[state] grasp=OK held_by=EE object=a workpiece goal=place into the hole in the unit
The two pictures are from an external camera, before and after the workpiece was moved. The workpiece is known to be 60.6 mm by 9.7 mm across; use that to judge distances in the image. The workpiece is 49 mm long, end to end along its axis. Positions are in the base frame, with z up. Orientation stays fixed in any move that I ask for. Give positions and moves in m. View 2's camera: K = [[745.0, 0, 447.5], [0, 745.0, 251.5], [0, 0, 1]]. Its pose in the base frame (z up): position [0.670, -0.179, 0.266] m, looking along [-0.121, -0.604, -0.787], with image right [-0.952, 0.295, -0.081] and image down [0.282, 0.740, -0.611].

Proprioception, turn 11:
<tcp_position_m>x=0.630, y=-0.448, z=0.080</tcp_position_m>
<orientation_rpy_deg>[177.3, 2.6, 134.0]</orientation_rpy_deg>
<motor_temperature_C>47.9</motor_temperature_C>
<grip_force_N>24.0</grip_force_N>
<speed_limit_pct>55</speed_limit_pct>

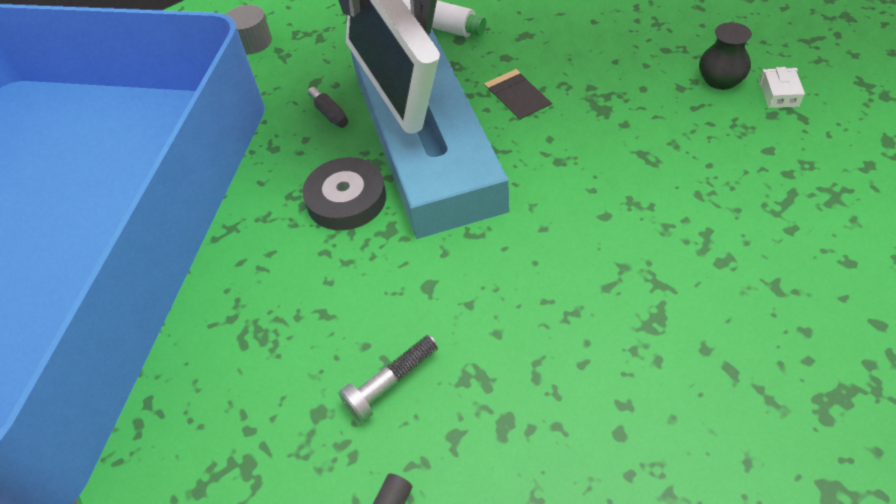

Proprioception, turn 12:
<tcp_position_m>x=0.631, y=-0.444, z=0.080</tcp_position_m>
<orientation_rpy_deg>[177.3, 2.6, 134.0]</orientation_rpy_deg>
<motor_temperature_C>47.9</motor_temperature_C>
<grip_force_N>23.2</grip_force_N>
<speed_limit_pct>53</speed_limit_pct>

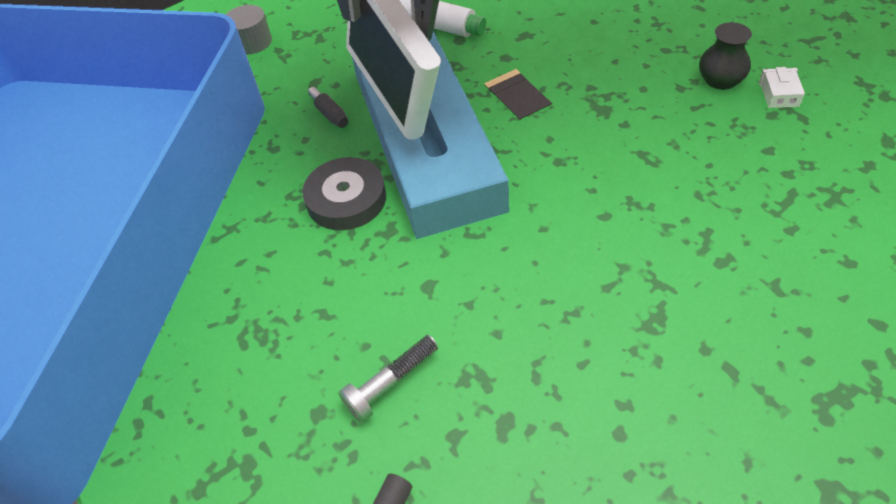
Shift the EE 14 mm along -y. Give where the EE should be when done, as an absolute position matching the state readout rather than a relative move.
x=0.631, y=-0.458, z=0.080
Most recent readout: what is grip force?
23.2 N
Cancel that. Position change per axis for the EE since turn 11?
x=0.001, y=0.004, z=0.000
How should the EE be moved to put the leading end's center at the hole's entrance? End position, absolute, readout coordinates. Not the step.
x=0.616, y=-0.443, z=0.060
